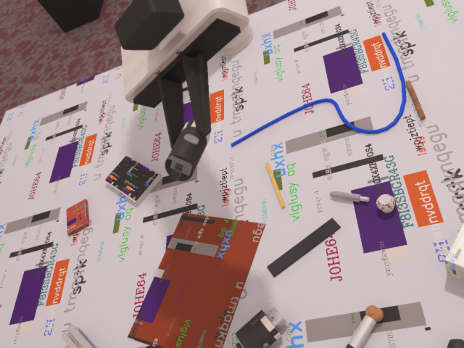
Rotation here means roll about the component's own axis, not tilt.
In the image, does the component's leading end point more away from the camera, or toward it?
toward
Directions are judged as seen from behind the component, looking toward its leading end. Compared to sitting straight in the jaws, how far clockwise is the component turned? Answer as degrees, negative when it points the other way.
25
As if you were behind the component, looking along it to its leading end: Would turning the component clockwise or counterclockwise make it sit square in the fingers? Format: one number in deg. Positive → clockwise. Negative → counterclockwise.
-25
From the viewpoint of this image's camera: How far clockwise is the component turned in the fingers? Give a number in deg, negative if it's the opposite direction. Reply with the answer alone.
-25
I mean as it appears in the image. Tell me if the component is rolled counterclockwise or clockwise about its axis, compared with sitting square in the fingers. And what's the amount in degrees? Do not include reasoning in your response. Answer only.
25 deg counterclockwise
